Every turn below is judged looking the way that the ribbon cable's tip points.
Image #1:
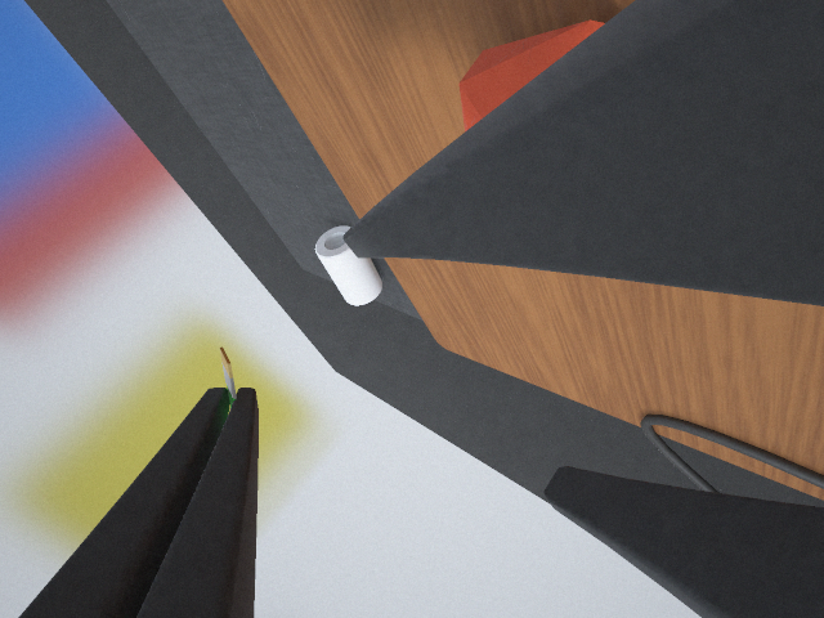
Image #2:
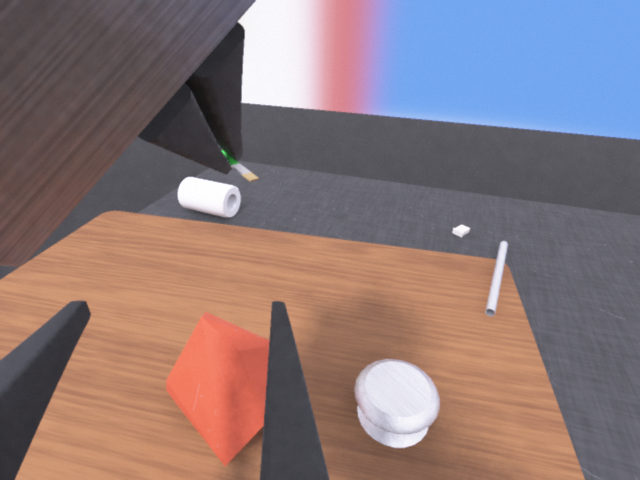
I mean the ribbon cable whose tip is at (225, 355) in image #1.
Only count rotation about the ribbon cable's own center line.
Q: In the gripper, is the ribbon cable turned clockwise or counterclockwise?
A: clockwise
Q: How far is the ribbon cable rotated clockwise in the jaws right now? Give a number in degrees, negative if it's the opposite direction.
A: 28
